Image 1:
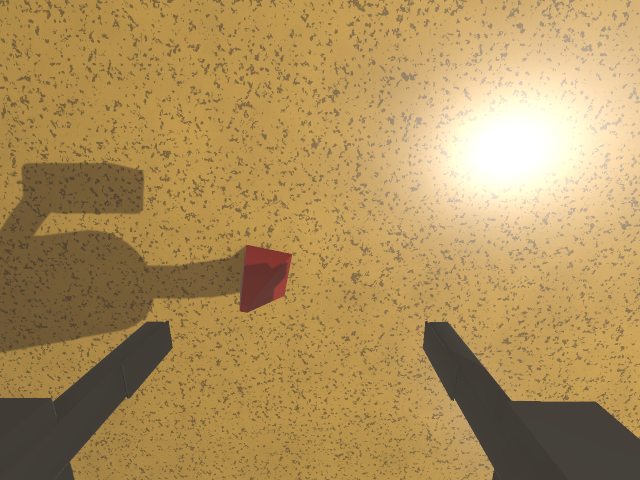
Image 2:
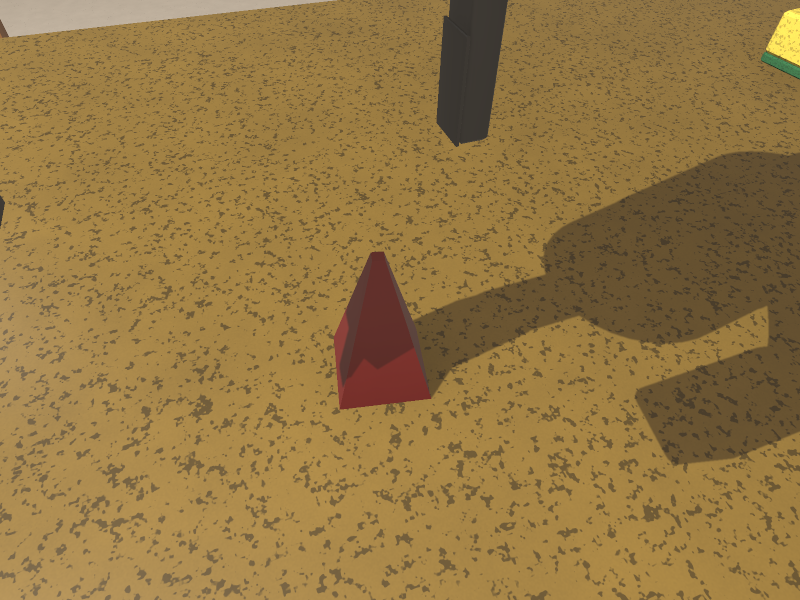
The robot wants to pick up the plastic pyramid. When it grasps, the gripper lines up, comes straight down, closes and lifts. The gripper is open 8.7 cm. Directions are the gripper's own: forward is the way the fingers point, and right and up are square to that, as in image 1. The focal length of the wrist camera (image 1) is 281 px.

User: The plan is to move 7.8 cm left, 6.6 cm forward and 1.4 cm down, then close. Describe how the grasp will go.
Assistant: A finger hits the plastic pyramid on the way in.
